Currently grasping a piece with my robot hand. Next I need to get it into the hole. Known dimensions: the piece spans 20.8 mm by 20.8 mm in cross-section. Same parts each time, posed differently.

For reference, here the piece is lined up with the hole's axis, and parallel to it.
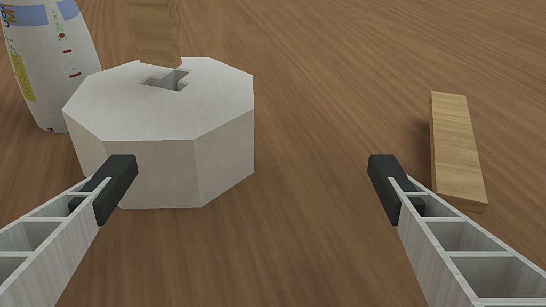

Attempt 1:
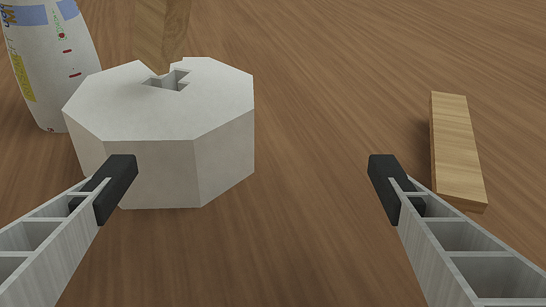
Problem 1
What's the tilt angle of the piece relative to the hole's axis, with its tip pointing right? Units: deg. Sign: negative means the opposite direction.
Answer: -13.2

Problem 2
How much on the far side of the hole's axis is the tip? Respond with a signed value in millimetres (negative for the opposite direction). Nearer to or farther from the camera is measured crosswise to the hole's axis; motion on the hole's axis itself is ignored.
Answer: -4.9

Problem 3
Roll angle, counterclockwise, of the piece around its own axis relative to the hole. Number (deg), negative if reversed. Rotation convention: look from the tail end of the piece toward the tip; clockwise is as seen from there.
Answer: -20.5
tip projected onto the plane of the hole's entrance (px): [165, 81]
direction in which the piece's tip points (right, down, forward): [-0.29, 0.71, 0.64]
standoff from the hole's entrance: 12.0 mm

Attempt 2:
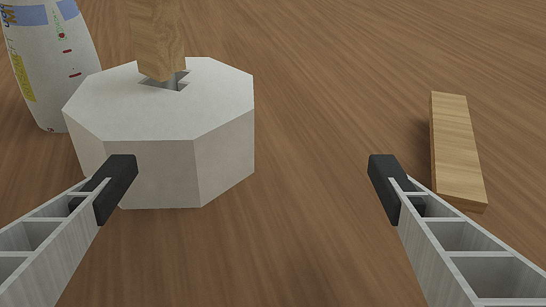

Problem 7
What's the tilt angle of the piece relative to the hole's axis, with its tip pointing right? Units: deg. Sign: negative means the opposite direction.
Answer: -0.4

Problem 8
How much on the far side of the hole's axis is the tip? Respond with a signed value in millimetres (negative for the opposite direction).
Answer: -2.0

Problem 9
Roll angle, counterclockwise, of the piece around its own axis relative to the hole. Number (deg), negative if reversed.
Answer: -24.0
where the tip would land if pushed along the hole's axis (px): [167, 79]
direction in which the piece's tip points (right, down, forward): [-0.01, 0.85, 0.53]
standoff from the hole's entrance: 4.2 mm

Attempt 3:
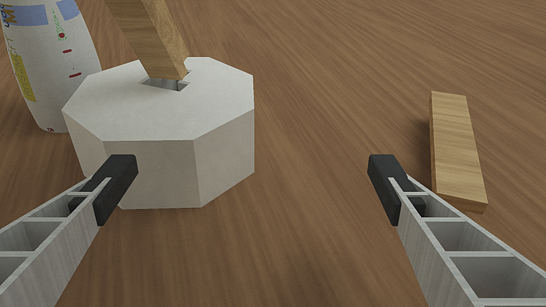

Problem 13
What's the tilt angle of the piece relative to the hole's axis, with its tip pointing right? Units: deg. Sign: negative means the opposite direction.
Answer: +16.9

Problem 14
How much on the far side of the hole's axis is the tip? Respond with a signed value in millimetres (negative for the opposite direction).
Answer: -1.1

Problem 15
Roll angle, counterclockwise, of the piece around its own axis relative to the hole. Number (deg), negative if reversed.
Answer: -2.2
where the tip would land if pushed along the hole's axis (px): [176, 78]
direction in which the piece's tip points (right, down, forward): [0.21, 0.62, 0.76]
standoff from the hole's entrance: 6.9 mm

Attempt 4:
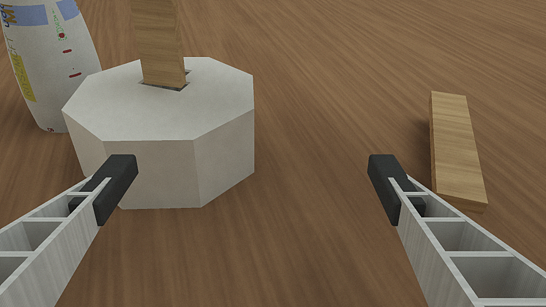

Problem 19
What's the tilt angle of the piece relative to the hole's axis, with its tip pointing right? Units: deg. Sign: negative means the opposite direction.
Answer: -0.6

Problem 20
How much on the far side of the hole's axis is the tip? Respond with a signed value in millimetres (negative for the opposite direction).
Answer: -0.3

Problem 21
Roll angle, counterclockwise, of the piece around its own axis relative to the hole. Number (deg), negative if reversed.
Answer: +7.1
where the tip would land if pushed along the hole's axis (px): [170, 77]
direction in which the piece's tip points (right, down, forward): [-0.04, 0.80, 0.60]
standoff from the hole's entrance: 0.3 mm
